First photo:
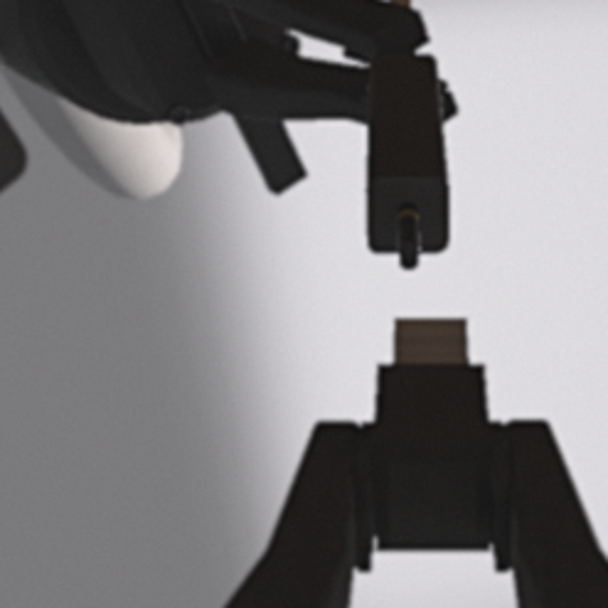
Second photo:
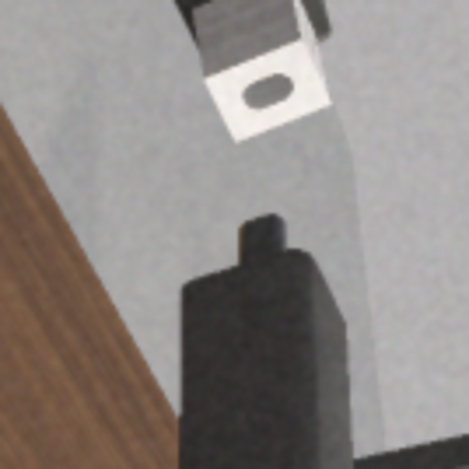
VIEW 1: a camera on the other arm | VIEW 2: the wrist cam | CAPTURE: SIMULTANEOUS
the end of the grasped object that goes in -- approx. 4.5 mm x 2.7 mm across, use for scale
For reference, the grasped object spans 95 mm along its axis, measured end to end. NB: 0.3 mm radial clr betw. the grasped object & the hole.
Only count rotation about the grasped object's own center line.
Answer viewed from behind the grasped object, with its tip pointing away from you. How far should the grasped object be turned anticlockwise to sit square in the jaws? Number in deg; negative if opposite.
-20
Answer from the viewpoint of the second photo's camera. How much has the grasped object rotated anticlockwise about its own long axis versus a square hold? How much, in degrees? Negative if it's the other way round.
+20
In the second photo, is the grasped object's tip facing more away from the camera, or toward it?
Away
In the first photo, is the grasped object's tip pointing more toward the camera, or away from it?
Toward
